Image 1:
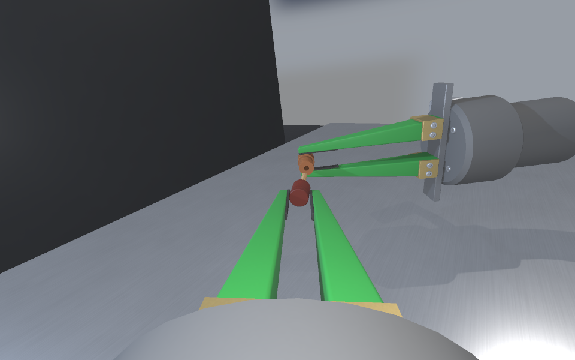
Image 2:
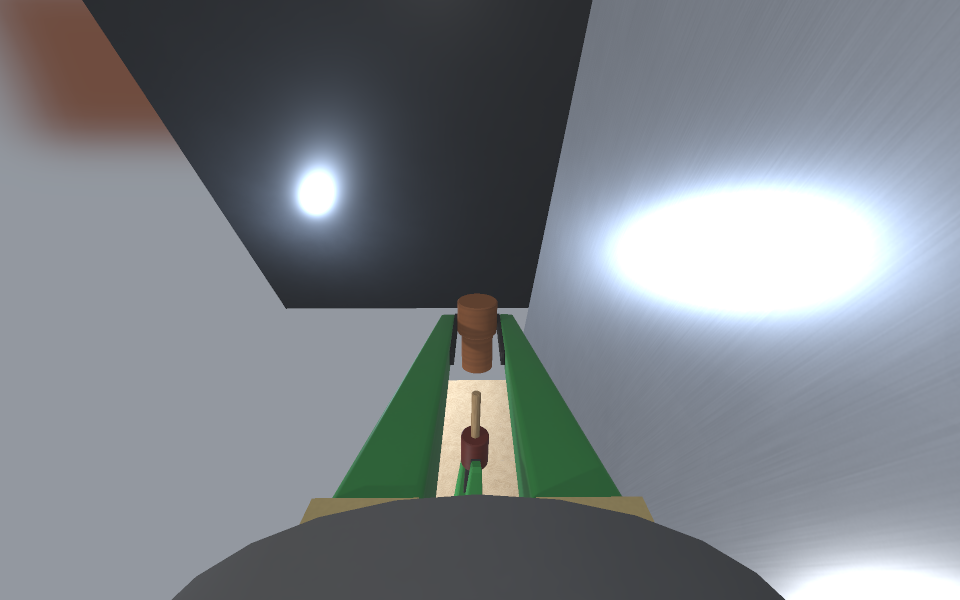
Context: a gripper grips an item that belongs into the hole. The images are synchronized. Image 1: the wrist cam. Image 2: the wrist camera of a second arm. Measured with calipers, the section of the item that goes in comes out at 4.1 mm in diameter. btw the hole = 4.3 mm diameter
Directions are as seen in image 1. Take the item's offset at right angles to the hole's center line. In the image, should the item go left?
No
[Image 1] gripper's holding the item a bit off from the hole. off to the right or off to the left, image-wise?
to the left
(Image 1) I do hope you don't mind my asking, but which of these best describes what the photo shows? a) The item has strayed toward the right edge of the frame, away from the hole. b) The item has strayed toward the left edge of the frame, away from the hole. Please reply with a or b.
b
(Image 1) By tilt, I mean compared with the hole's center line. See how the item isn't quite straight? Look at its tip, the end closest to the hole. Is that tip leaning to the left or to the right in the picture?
Right
